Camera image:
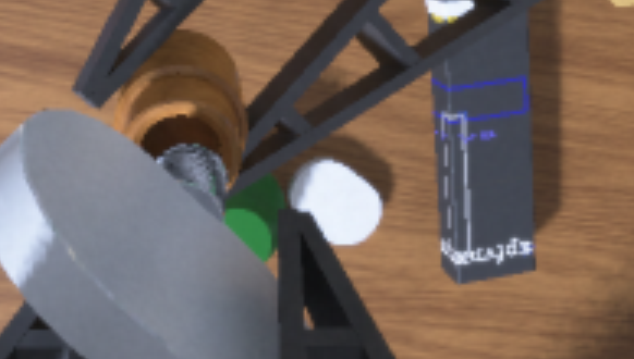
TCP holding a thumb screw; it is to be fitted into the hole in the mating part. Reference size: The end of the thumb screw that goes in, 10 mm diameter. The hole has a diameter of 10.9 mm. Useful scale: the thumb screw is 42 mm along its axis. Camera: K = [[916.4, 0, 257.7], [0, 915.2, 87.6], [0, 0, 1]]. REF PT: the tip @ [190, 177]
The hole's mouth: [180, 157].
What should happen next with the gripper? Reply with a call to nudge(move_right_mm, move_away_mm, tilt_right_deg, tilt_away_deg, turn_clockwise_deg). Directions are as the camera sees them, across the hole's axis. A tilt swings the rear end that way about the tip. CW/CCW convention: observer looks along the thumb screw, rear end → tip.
nudge(-1.1, -2.5, 5, 0, 0)
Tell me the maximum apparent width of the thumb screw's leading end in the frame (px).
75 px
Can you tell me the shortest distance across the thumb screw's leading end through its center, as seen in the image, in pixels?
68 px
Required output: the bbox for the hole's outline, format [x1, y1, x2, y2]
[138, 118, 223, 196]
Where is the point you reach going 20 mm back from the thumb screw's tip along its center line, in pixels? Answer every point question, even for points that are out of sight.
[175, 251]
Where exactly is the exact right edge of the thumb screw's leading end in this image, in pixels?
[227, 178]
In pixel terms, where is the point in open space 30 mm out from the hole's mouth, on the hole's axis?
[180, 273]
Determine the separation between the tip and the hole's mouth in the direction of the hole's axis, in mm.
0.8 mm
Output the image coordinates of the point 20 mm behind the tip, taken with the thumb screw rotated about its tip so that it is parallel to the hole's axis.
[191, 251]
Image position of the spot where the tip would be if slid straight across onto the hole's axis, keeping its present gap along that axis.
[180, 159]
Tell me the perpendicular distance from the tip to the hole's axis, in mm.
2.7 mm
